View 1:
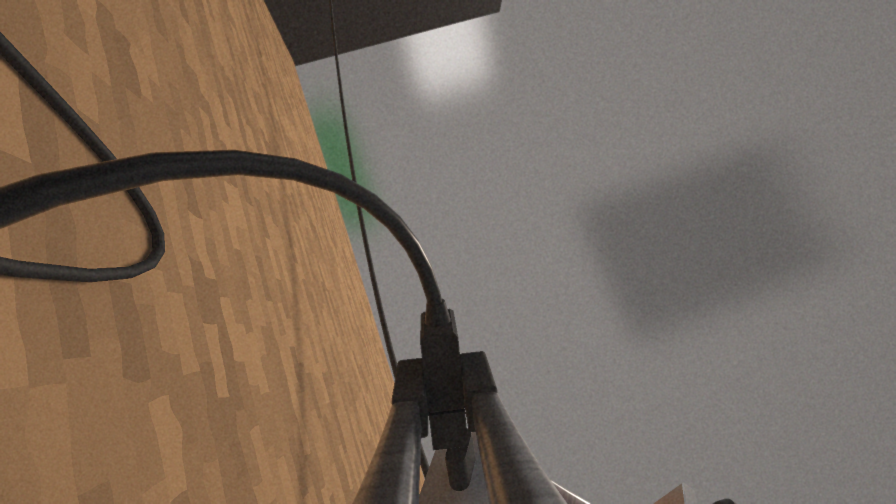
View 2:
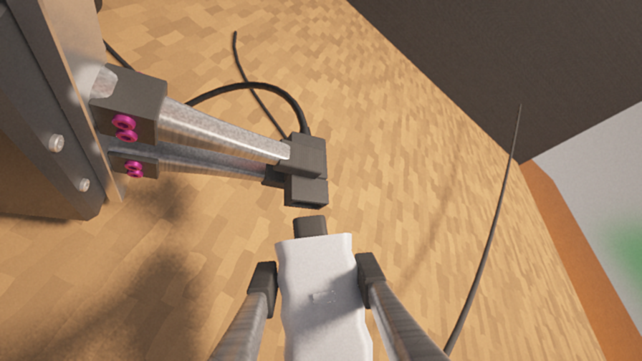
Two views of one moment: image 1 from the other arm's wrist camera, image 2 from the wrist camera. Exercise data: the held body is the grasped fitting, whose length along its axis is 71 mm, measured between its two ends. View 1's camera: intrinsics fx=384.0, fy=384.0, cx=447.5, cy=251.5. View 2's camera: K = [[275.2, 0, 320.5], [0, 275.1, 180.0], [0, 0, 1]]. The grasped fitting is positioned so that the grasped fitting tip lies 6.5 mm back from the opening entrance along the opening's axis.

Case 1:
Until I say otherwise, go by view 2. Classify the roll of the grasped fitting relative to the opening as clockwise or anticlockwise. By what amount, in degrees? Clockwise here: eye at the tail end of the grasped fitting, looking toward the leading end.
anticlockwise, 19 degrees

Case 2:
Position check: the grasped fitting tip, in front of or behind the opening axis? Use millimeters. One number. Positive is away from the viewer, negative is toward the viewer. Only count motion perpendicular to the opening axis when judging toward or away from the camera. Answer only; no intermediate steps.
-2.3

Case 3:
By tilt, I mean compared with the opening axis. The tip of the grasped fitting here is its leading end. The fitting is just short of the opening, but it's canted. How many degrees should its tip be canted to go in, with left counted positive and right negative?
-6°

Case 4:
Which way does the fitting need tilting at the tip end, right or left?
Right

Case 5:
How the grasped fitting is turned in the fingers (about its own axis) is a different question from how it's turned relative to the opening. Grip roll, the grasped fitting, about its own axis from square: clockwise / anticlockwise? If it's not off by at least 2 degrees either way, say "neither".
clockwise
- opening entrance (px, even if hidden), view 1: (448, 427)
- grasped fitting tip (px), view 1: (458, 444)
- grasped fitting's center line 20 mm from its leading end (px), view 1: (466, 490)
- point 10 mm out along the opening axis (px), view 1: (451, 454)
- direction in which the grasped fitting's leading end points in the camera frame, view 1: [-0.13, -0.93, -0.34]
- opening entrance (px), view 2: (306, 205)
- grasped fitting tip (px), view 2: (308, 217)
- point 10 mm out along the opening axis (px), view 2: (306, 226)
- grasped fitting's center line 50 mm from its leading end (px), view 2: (326, 345)
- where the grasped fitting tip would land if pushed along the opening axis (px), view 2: (308, 203)
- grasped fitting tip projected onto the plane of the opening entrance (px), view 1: (456, 426)

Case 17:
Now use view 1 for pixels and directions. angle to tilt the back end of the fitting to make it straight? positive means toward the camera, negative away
+6°

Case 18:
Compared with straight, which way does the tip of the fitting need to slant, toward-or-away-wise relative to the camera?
Away from the camera
